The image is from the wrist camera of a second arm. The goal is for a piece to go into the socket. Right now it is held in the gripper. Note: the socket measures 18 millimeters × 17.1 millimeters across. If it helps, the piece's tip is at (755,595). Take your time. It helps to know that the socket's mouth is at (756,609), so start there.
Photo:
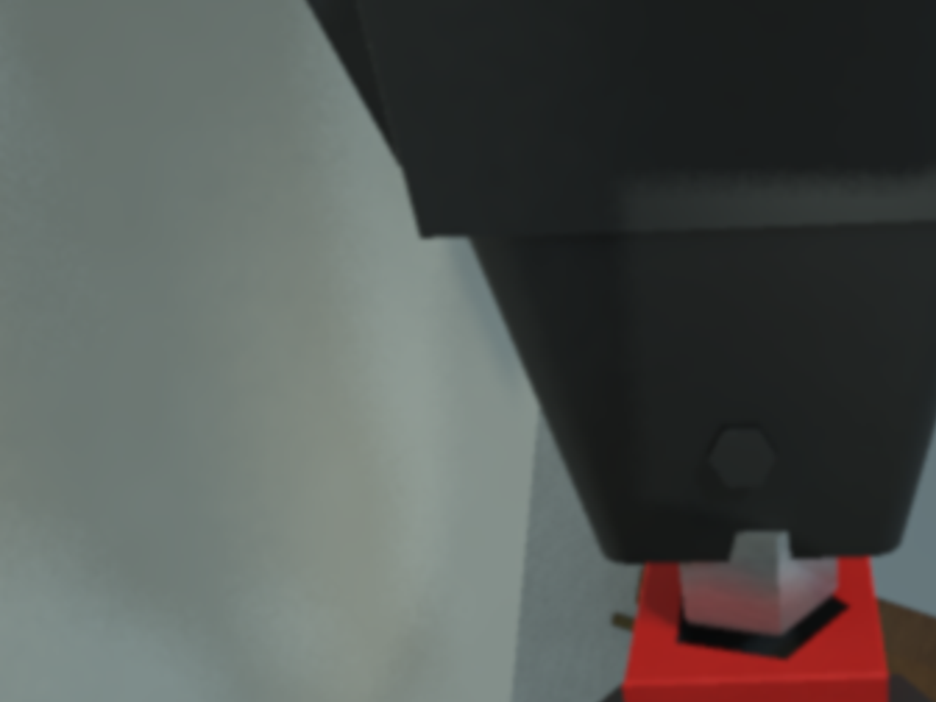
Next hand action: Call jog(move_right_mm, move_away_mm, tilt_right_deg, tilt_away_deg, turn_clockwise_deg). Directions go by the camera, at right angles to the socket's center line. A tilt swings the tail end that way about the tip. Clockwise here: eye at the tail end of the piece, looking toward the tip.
jog(0.0, -0.3, 0, 0, 0)
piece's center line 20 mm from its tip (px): (744,394)
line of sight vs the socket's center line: 57.8°
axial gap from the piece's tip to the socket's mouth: 1.4 mm
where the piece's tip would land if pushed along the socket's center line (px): (756,607)
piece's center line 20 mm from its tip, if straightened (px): (743,394)
